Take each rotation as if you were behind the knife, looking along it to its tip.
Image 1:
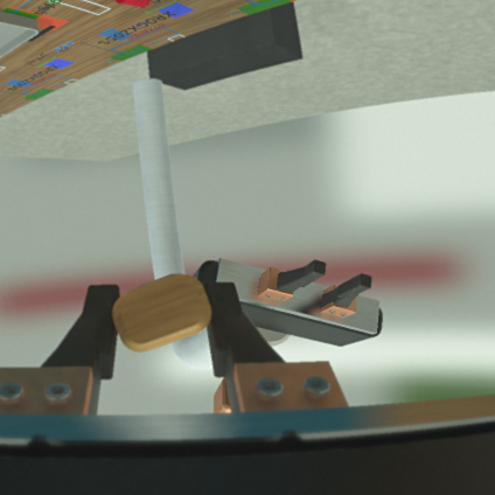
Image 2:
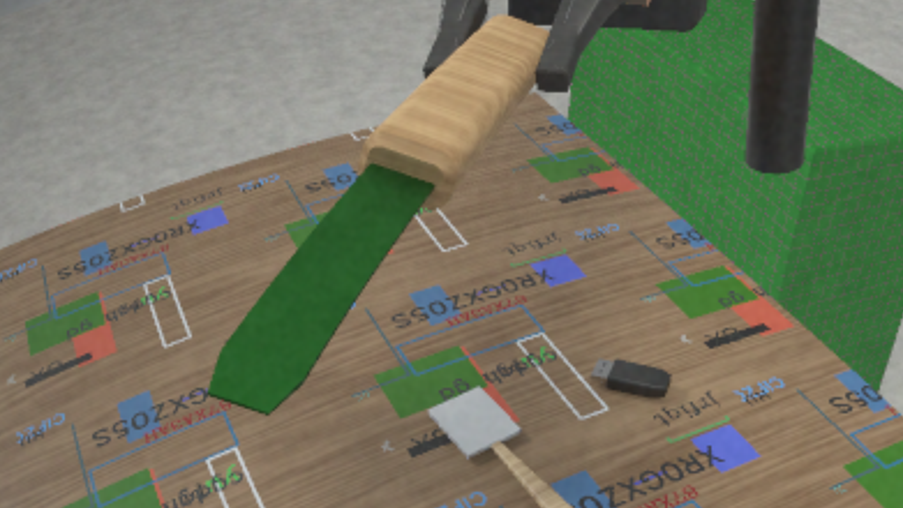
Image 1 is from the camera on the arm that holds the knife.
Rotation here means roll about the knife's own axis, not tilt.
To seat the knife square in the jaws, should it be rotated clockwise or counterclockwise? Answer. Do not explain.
Clockwise
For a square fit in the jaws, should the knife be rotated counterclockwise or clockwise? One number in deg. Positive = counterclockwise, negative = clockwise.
-19
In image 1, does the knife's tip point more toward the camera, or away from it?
Away
